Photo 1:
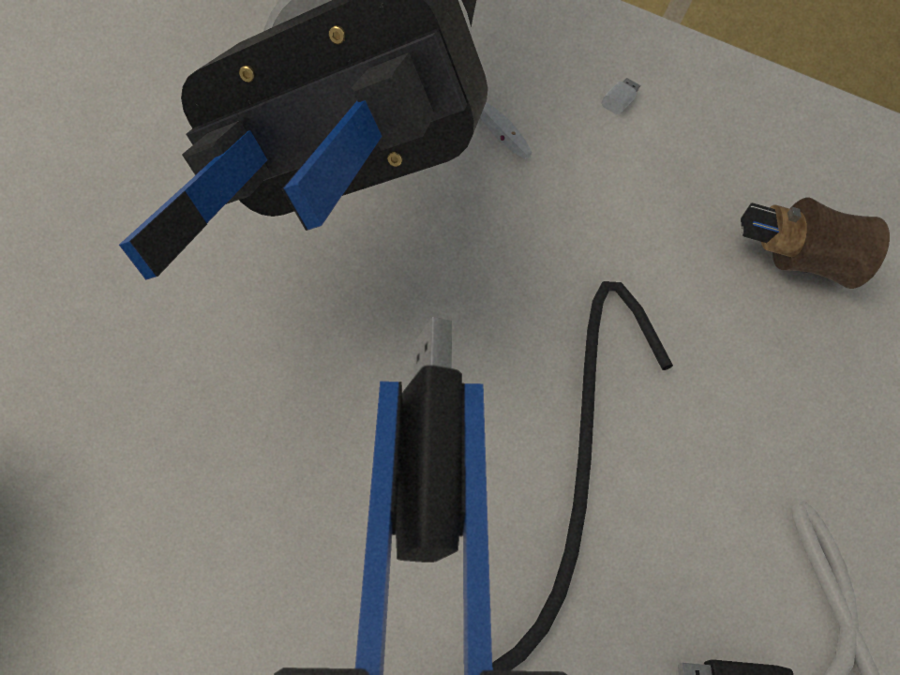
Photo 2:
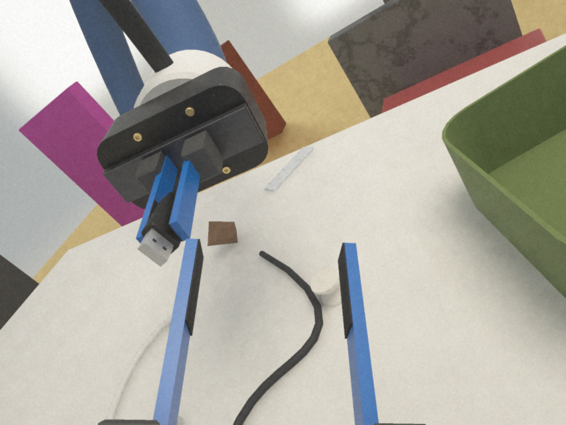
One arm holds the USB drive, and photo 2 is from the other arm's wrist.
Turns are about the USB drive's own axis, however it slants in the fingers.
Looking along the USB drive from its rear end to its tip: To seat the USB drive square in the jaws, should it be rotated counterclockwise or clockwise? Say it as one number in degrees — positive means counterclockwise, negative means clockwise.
+19

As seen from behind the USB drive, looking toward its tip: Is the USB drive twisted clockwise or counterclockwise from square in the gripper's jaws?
clockwise

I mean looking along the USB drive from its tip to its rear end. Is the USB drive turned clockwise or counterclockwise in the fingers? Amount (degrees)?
19 degrees counterclockwise
